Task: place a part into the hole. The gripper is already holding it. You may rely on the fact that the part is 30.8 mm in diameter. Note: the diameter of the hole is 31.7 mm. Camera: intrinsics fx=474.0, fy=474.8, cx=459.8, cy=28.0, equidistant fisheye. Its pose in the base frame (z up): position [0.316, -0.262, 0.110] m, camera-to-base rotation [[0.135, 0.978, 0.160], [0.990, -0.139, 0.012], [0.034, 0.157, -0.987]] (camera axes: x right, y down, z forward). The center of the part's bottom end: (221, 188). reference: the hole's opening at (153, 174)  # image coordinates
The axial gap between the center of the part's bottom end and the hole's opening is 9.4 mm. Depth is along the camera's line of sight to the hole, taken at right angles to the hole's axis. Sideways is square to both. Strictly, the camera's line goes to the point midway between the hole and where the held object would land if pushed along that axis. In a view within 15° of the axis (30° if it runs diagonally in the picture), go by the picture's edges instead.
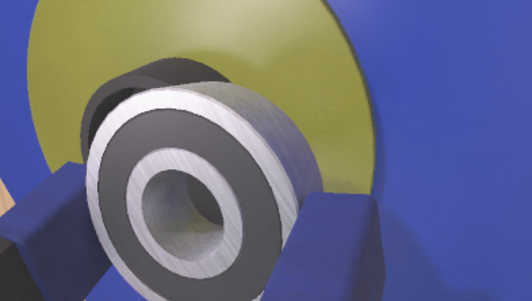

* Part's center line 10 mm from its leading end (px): (190, 210)
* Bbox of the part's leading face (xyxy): [134, 82, 324, 284]
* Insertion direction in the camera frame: [-0.03, -0.16, 0.99]
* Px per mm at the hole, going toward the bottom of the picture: 5.7
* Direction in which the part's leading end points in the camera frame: [-0.07, 0.04, 1.00]
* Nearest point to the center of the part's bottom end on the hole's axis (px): (125, 198)
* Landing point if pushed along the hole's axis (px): (245, 162)

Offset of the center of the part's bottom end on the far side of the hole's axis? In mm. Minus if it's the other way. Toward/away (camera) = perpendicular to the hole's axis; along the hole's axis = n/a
-17.5

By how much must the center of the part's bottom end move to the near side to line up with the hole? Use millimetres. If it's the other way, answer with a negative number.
-17.5

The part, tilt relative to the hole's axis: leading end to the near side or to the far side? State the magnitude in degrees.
Far side, 9°

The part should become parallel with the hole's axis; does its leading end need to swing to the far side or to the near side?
Near side

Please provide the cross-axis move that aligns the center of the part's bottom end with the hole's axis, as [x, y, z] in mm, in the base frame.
[1.4, -19.6, 0.0]

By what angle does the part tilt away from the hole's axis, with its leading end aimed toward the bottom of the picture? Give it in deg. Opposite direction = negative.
7

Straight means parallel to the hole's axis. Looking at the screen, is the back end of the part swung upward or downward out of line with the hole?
upward

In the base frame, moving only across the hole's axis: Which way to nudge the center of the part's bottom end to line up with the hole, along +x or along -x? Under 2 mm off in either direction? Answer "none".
none

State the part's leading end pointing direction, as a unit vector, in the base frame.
[0.19, -0.07, -0.98]

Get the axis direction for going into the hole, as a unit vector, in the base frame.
[0.00, 0.00, -1.00]
